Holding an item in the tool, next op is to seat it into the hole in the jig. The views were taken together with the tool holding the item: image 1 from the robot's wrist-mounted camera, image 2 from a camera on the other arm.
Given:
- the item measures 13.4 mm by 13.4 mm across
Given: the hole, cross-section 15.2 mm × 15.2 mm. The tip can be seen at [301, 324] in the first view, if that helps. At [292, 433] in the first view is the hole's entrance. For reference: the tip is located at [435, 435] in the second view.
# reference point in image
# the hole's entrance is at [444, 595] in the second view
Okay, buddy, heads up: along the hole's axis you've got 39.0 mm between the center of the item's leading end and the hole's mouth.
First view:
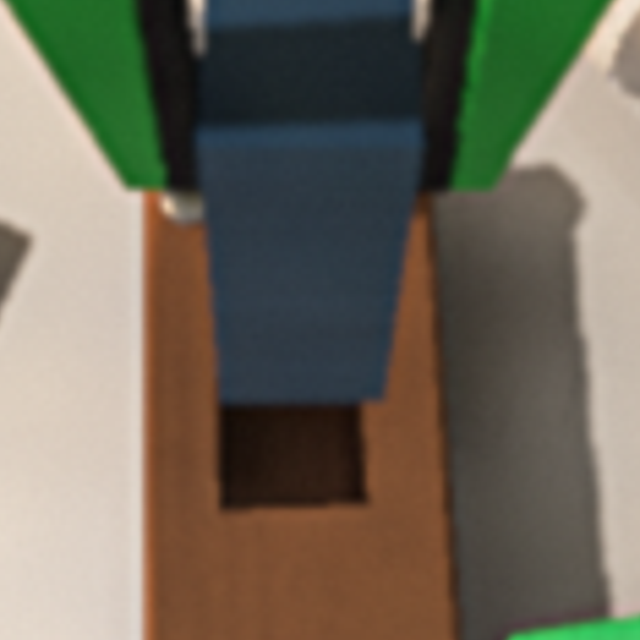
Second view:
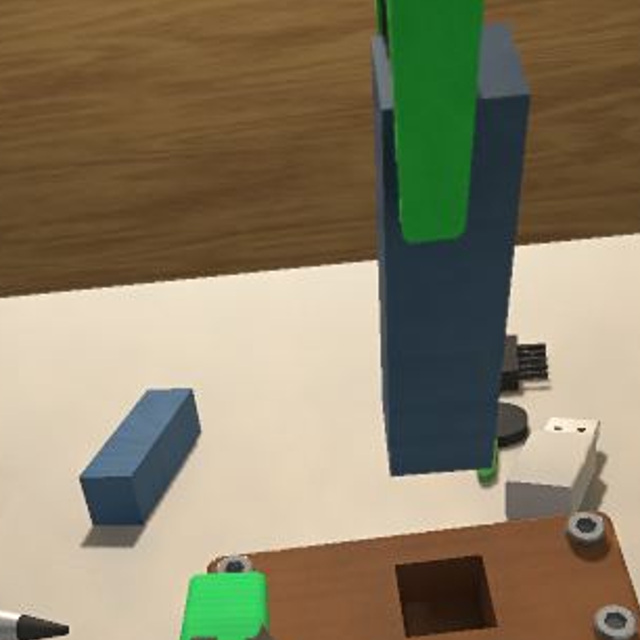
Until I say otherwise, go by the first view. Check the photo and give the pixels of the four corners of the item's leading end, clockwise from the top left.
[222, 248], [381, 249], [384, 402], [219, 401]
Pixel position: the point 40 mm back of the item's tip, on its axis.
[308, 114]
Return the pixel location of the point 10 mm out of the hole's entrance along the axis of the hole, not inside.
[291, 405]
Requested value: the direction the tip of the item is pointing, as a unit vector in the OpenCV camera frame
[-0.01, 0.44, 0.90]
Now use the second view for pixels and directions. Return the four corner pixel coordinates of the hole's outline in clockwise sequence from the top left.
[394, 565], [481, 554], [498, 627], [405, 638]
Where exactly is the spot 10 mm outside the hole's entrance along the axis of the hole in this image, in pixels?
[445, 559]
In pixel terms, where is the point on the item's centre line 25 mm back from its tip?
[440, 281]
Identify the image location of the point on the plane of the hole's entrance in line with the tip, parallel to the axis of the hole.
[436, 601]
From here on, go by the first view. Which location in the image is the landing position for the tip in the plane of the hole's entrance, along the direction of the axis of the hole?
[303, 448]
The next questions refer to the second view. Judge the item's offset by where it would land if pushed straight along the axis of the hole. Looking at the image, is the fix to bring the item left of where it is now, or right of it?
The fix is to bring it right.
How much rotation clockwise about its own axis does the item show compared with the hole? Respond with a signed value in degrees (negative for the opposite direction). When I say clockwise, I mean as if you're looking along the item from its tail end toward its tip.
2
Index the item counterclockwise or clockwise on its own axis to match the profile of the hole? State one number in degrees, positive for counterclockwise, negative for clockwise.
2
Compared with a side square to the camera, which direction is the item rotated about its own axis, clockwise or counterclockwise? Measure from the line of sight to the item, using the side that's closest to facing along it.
Counterclockwise
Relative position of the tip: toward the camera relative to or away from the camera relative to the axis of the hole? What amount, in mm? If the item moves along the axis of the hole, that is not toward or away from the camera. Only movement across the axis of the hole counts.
Toward, 1.3 mm
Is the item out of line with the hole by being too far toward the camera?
Yes
